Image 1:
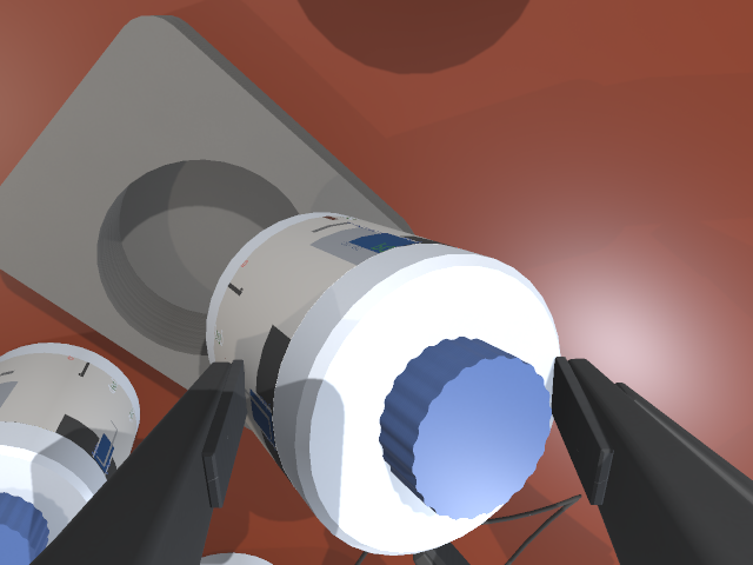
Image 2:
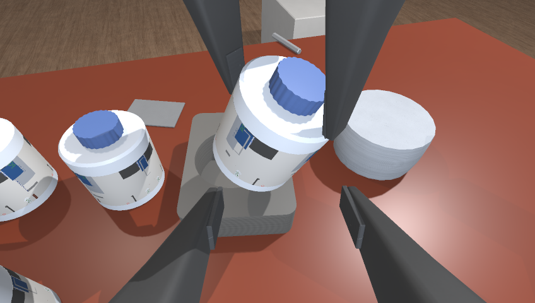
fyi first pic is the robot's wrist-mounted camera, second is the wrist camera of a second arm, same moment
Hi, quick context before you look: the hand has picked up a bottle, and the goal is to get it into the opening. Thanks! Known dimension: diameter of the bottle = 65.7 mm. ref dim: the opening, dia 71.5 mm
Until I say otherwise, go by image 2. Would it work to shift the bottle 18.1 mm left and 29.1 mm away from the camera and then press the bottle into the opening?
Not yet. Swing the bottle's rear end 19° left and 10° away from the camera, pivoting on its leading end. Then make that move, and slide it straight in.
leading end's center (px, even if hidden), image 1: (314, 321)
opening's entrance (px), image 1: (207, 264)
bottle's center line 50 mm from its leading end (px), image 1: (401, 381)
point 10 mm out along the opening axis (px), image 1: (204, 275)
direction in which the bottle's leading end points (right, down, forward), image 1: [-0.47, -0.21, 0.86]
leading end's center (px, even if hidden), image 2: (254, 153)
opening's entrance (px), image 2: (233, 156)
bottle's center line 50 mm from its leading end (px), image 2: (281, 113)
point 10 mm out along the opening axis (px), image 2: (232, 149)
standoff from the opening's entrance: 36.0 mm
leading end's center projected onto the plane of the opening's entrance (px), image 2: (254, 180)
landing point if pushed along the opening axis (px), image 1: (307, 274)
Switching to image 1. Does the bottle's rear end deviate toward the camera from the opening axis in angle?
yes
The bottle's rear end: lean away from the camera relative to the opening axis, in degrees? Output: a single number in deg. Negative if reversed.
-11
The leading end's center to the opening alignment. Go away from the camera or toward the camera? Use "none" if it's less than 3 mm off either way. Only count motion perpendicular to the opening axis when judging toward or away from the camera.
none
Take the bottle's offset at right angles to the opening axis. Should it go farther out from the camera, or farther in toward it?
Farther in toward the camera, 2.1 mm.
